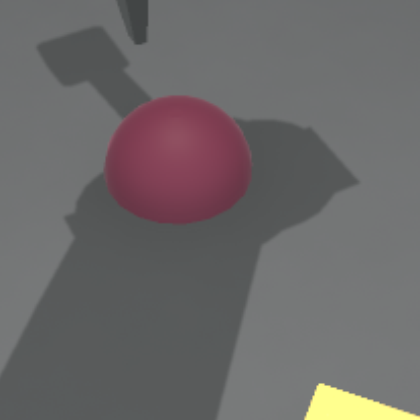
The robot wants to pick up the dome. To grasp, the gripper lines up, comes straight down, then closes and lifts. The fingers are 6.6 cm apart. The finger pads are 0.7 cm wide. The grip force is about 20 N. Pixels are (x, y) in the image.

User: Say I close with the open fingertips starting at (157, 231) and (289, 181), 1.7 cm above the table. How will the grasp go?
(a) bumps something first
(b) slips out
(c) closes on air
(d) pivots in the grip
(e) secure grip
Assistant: c
